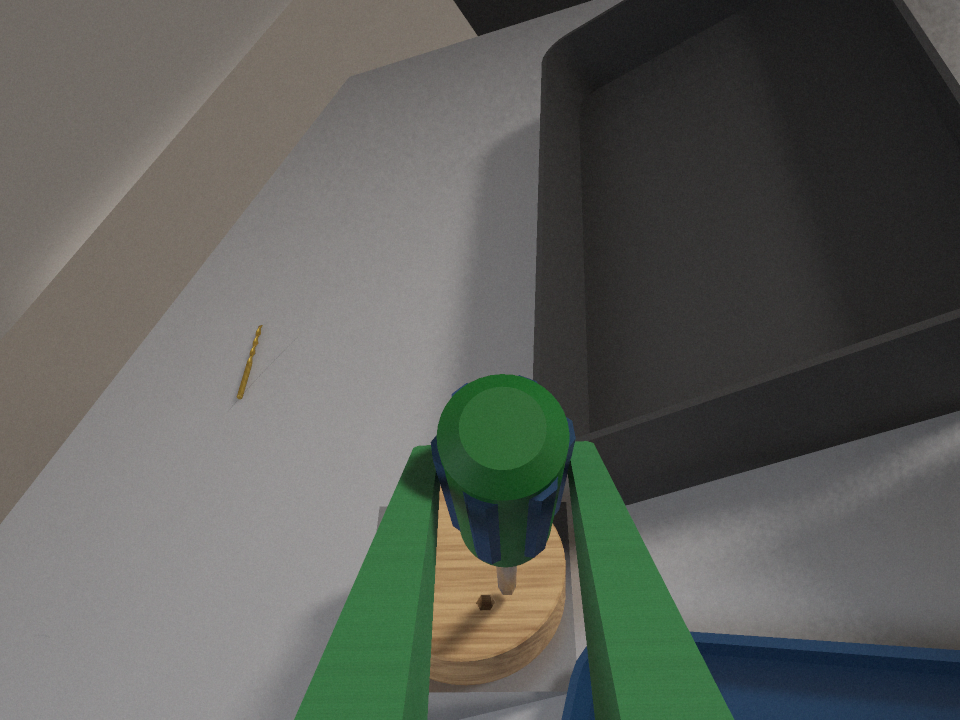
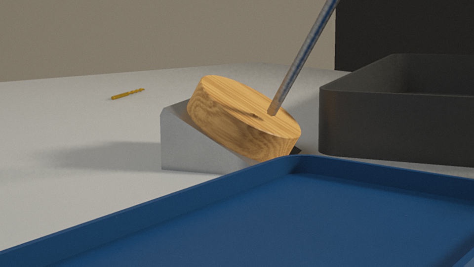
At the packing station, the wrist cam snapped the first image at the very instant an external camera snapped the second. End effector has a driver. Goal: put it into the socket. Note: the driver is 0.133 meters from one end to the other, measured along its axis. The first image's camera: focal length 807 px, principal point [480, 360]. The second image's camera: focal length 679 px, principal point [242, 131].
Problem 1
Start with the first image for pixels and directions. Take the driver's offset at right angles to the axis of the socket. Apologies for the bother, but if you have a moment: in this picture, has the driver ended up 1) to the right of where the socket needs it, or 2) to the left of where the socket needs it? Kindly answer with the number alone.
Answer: 1
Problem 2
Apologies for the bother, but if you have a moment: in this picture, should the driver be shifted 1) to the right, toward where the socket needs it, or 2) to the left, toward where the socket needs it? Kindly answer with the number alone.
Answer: 2
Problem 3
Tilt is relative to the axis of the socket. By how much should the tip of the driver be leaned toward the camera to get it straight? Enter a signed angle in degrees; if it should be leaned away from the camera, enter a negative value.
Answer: 20°
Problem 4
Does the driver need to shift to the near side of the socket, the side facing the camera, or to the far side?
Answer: near
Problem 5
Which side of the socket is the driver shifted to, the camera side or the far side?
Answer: The far side, 1.1 mm.
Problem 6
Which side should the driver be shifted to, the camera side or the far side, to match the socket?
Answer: The camera side, 1.1 mm.
